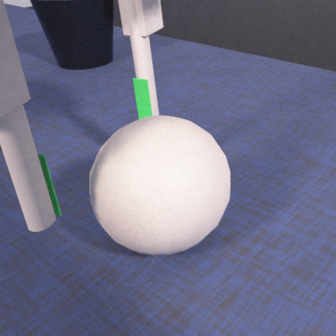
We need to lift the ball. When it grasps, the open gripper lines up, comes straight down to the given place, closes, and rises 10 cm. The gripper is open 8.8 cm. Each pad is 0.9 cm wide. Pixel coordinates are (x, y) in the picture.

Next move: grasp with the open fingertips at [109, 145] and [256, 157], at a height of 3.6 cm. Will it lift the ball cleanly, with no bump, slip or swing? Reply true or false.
false
